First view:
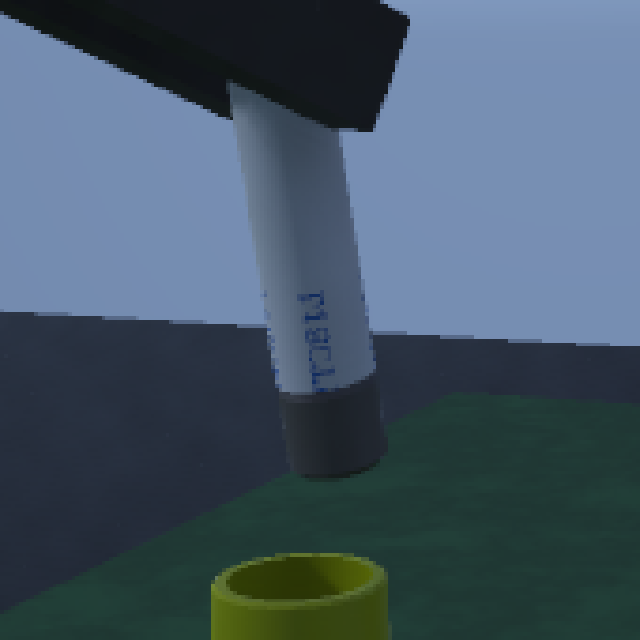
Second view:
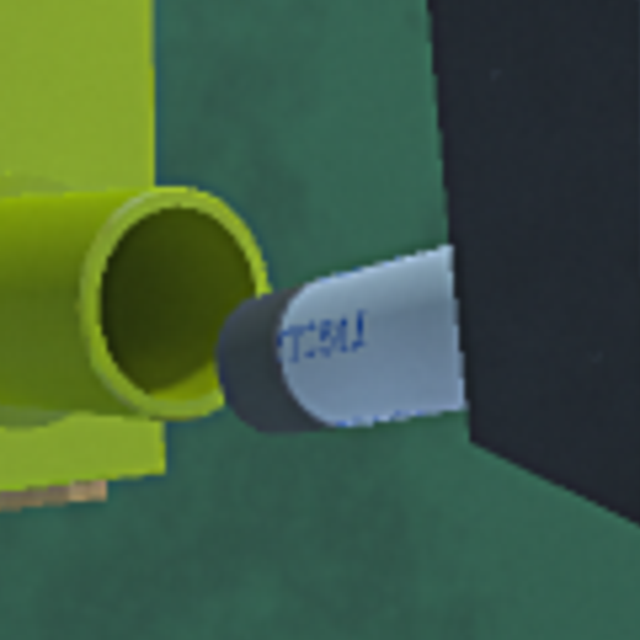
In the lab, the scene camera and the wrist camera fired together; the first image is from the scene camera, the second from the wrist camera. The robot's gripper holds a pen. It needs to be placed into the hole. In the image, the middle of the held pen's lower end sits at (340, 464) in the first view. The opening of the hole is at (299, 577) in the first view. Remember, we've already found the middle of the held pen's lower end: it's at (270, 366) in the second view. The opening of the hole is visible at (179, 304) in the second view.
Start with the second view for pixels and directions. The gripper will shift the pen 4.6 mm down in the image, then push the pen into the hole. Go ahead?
No. That move goes the wrong way. Swing the pen's tail end 7.8 deg down in the image and 6.2 deg farther from the camera, pivoting on its leading end. Move the pen 4.6 mm up in the image. Then slide it straight in.
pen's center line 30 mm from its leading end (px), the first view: (297, 195)
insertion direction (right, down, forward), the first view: [0.02, 1.00, -0.01]
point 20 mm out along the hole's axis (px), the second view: (336, 306)
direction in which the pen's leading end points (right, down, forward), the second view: [-0.68, 0.16, 0.72]
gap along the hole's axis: 11.8 mm
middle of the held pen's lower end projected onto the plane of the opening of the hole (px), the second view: (181, 361)
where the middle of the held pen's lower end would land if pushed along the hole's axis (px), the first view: (342, 574)

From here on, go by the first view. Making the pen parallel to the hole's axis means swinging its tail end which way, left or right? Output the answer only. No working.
right

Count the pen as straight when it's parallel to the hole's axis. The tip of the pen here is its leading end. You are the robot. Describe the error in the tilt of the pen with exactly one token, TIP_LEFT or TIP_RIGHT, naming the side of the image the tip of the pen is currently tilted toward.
TIP_RIGHT
